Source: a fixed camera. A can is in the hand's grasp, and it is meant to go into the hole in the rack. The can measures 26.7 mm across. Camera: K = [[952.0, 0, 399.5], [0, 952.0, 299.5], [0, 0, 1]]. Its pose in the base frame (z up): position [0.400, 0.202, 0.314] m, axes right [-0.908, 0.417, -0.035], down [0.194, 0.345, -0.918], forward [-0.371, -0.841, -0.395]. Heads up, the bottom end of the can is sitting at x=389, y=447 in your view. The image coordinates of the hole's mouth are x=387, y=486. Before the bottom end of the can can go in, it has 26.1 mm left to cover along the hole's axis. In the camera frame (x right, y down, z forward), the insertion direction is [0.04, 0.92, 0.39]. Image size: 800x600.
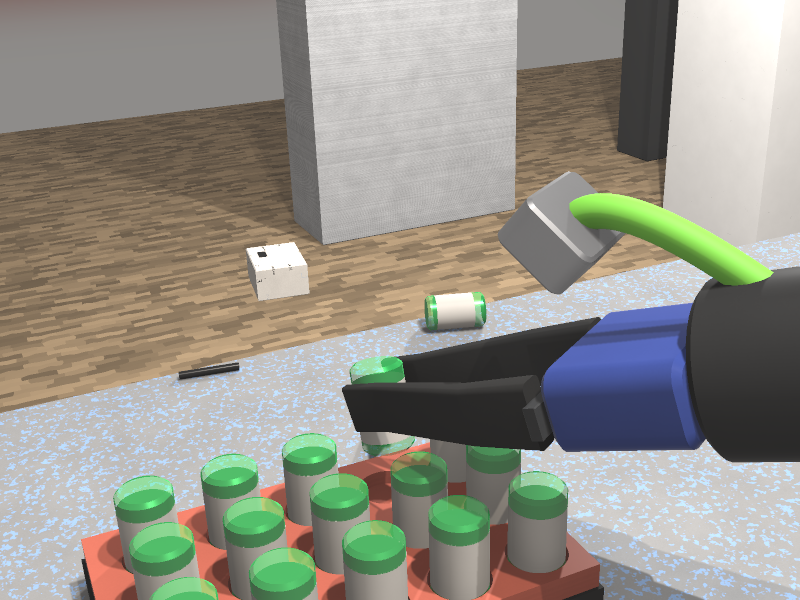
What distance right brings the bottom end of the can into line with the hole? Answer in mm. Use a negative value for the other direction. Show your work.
Lower end at x=389, y=447, hole at x=387, y=486
Gap along the axis ≈ 26.1 mm
Pushed straight in, it lands at x=391, y=490
Its miss has a component of 4.2 px right
Scale that way ≈ 1.93 px/mm
Offset = 4.2 / 1.93 = 2.2 mm
Final answer: -2.2
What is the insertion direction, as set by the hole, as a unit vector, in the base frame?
[0.00, 0.00, -1.00]
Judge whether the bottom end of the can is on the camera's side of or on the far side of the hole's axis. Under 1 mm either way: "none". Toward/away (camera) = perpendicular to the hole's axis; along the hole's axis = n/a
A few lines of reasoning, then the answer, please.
Lower end at x=389, y=447, hole at x=387, y=486
Gap along the axis ≈ 26.1 mm
Pushed straight in, it lands at x=391, y=490
Its miss has a component of 4.1 px towards the camera
Scale that way ≈ 1.11 px/mm
Offset = 4.1 / 1.11 = 3.7 mm
Final answer: camera's side
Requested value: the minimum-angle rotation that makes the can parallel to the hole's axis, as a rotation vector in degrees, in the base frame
[-13, -2, 0]
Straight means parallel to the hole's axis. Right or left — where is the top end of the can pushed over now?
It is pushed over to the left.
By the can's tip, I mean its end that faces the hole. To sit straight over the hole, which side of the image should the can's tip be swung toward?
Left
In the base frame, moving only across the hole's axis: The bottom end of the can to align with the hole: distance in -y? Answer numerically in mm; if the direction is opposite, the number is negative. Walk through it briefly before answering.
Move right ≈ -2.2 mm, along [-0.92, 0.38, 0.00]
Move away from the camera ≈ 3.7 mm, along [-0.38, -0.92, 0.00]
y: -2.2 × 0.38 + 3.7 × -0.92 = -4.2 mm
Final answer: +4.2
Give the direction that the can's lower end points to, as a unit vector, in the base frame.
[-0.03, 0.23, -0.97]
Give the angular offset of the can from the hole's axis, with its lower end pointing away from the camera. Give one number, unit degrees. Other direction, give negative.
-12
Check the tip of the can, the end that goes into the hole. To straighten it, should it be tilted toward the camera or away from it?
Away from it
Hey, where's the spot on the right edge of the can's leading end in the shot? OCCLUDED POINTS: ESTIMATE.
x=411, y=443
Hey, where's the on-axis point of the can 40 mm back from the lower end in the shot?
x=376, y=372
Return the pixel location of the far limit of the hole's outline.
x=386, y=471
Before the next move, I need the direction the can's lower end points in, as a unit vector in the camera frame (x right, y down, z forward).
[0.16, 0.97, 0.20]
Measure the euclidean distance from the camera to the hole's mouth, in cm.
50.4 cm
